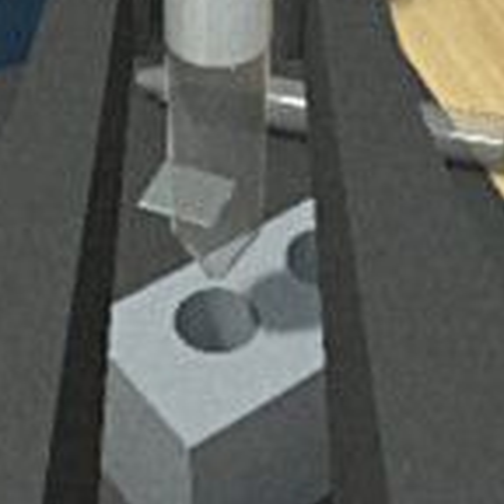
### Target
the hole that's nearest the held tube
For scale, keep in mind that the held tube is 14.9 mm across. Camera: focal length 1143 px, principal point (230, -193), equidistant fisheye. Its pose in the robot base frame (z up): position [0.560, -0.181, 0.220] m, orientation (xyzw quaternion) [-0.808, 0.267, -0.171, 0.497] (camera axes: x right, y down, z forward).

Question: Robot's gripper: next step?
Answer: It's lined up and straight, so push it straight in.

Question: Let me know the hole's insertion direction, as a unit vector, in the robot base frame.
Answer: [0.00, 0.00, -1.00]

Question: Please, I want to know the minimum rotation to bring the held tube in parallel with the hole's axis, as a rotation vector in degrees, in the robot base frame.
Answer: [0, 0, 0]

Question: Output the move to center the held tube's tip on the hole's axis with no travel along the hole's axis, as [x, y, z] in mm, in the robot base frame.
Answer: [0.1, 0.1, 0.0]
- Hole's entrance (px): (216, 320)
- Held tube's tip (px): (216, 271)
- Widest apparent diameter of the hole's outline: 87 px
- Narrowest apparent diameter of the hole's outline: 66 px
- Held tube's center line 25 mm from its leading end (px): (217, 169)
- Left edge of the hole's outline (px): (173, 319)
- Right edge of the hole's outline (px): (259, 320)
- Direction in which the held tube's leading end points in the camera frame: [-0.01, 0.89, 0.45]
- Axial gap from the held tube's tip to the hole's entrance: 14 mm
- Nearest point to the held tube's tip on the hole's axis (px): (216, 271)
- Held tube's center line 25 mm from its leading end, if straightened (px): (217, 169)
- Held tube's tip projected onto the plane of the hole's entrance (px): (216, 320)
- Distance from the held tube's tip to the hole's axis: 0 mm
